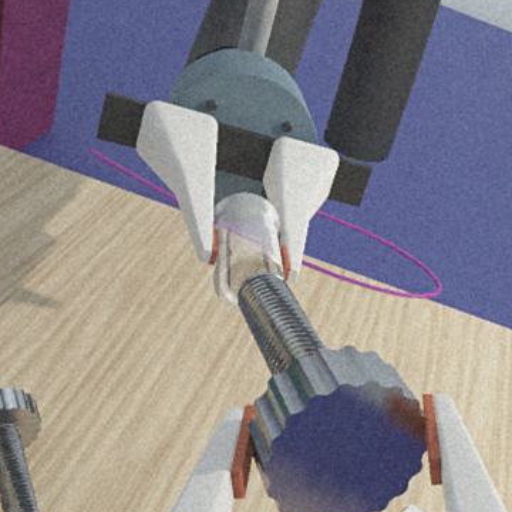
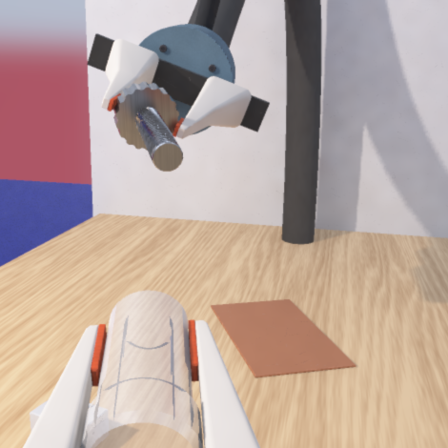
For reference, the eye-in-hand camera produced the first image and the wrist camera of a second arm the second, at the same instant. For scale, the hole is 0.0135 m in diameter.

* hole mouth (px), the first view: (249, 281)
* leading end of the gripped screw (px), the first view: (262, 294)
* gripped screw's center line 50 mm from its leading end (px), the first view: (327, 414)
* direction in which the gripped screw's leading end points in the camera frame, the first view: [-0.40, -0.39, 0.83]
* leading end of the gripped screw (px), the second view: (167, 157)
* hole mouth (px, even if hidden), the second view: (148, 323)
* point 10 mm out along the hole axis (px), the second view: (149, 304)
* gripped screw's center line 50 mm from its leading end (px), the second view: (148, 120)
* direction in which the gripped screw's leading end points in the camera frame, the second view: [0.23, 0.44, -0.87]
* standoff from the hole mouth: 66.8 mm
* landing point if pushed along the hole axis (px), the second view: (168, 232)
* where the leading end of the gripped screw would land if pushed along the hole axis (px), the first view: (251, 195)
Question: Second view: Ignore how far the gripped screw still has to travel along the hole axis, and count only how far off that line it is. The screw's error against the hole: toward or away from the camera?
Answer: Toward
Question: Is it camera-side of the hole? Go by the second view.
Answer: Yes.
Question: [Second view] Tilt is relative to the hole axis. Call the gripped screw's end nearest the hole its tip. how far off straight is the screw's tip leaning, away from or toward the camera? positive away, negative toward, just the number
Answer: +2°
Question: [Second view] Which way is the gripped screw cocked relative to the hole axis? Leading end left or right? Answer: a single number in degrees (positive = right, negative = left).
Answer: 10
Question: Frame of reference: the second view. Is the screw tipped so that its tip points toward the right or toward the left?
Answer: Its tip points toward the right.
